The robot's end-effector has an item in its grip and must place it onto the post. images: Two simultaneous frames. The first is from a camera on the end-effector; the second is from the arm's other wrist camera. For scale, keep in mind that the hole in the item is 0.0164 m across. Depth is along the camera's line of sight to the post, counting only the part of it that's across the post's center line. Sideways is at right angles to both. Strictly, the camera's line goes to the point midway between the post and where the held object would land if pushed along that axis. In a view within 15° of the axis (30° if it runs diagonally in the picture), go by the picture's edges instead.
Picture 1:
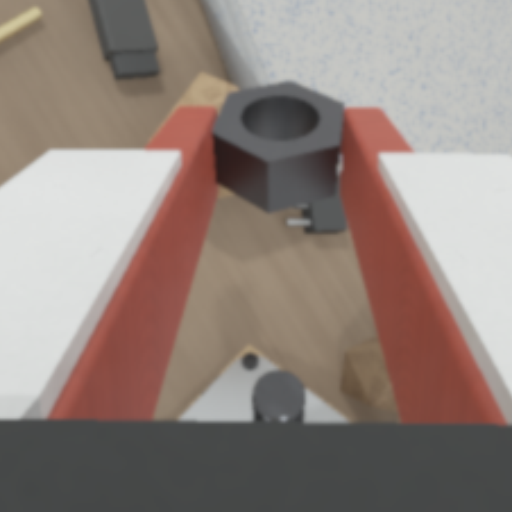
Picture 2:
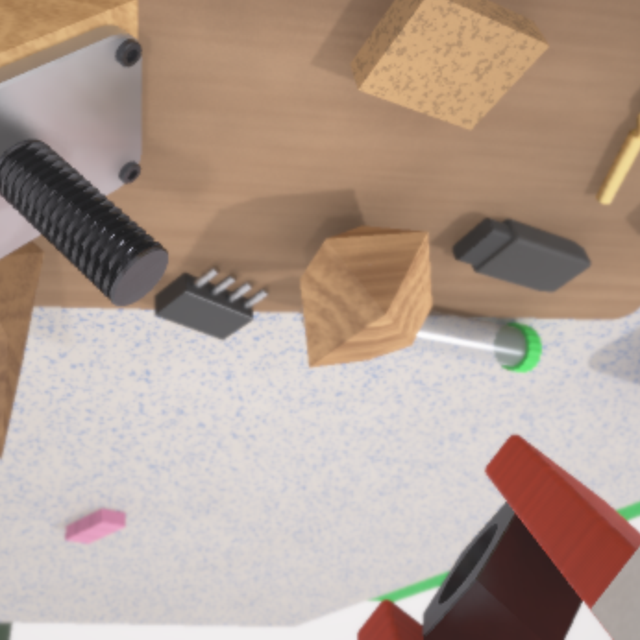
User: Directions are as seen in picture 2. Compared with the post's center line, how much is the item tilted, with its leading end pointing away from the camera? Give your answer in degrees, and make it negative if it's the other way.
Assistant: 0
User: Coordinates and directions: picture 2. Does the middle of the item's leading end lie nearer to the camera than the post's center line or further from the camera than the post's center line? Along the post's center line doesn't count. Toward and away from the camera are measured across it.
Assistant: further
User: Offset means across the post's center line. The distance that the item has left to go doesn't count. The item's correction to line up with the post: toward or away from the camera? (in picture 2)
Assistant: Toward
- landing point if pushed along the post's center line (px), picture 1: [277, 372]
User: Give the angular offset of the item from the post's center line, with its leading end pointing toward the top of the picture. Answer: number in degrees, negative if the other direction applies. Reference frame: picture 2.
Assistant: 0
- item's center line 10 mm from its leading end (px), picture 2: [520, 610]
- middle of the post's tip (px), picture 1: [278, 393]
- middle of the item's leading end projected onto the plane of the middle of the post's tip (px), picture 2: [157, 280]
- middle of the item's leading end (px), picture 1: [279, 168]
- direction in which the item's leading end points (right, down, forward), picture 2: [-0.73, -0.56, 0.39]
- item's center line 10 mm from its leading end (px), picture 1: [280, 131]
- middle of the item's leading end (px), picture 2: [468, 563]
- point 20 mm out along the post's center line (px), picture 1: [279, 352]
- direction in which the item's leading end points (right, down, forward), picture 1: [-0.01, 0.81, 0.58]
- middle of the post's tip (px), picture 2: [142, 278]
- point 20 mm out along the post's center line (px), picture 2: [210, 341]
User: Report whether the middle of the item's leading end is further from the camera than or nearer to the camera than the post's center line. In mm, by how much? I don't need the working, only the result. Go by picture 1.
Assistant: further, 6.4 mm
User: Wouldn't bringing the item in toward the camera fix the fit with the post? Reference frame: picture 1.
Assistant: Yes
